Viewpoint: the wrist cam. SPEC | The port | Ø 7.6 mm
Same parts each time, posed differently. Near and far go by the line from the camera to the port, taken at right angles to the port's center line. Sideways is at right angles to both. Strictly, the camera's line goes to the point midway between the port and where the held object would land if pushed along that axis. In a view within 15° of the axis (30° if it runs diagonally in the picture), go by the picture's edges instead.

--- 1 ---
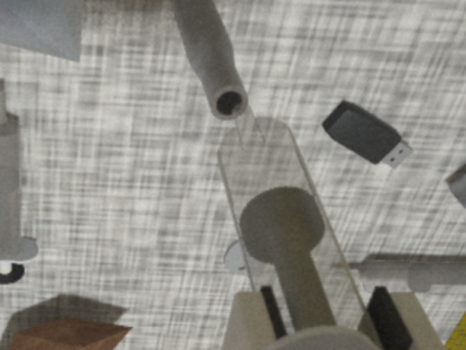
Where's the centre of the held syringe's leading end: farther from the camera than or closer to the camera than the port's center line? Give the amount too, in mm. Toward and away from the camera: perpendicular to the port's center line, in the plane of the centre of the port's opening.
Closer, 4.6 mm
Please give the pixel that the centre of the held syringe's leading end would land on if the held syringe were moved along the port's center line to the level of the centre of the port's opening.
(232,86)

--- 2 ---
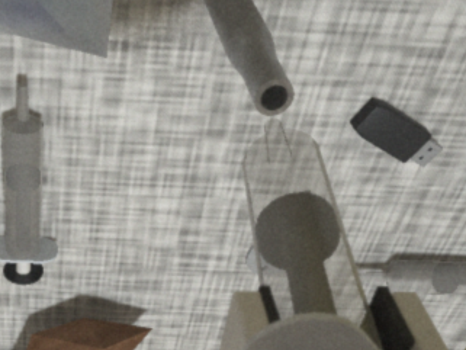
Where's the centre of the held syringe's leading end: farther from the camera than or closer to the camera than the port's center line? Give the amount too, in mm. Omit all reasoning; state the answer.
Farther, 1.8 mm
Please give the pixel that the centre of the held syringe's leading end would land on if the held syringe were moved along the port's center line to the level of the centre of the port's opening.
(265,109)

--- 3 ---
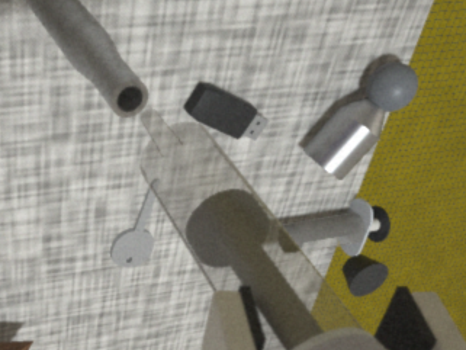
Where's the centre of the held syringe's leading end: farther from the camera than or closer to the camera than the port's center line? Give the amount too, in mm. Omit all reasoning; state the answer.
Farther, 1.3 mm
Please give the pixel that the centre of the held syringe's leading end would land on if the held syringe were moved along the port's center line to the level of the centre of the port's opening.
(135,99)

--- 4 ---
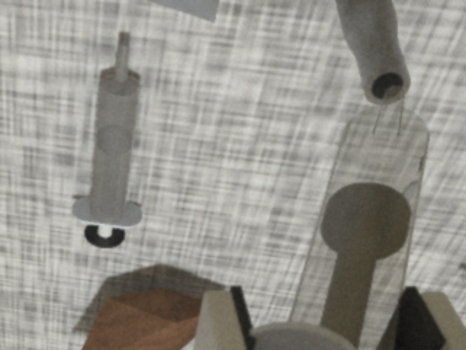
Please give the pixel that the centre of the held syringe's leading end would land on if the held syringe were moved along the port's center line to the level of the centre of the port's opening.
(392,85)
